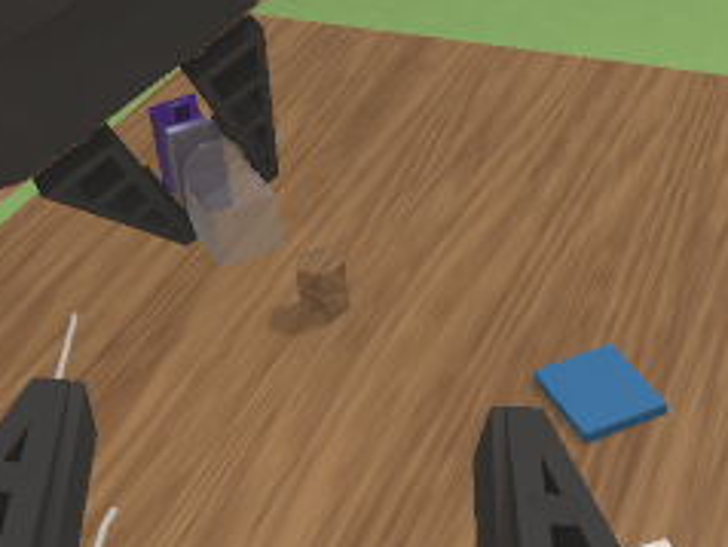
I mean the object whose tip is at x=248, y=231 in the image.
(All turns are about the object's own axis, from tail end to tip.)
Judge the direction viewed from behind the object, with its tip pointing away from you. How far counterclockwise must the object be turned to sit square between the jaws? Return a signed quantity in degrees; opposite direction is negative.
-23
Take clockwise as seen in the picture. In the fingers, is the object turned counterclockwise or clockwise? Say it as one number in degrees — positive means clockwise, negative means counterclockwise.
23
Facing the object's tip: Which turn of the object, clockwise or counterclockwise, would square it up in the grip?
counterclockwise
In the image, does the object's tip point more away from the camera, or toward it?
toward
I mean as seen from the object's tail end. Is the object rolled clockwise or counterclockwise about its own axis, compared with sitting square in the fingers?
counterclockwise
